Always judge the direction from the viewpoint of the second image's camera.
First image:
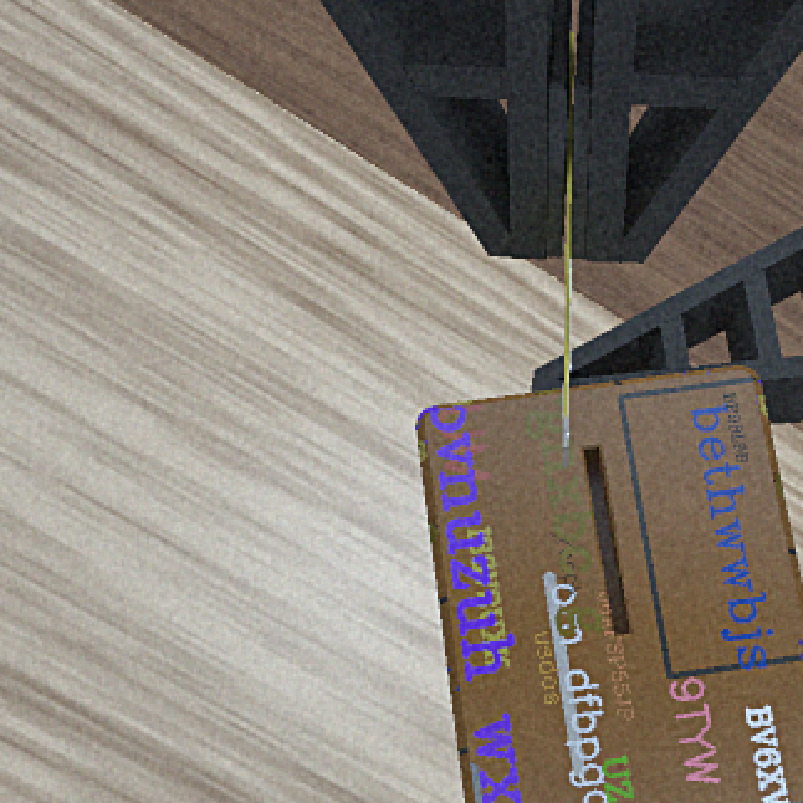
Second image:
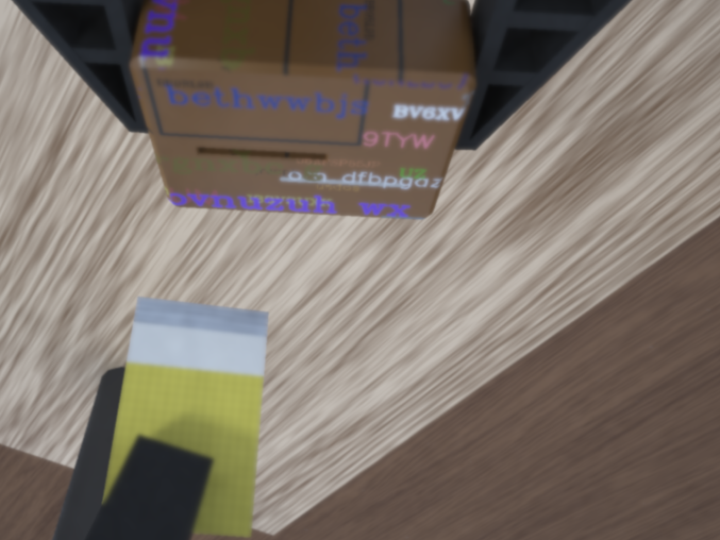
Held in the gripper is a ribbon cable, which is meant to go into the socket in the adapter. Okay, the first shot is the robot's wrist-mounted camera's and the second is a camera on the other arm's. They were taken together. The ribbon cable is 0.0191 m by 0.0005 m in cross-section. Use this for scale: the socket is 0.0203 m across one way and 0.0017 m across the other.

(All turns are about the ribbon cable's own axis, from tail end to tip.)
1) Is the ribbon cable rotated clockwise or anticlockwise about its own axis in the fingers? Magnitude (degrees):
Anticlockwise, 2°

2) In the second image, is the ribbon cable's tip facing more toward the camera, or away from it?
Away
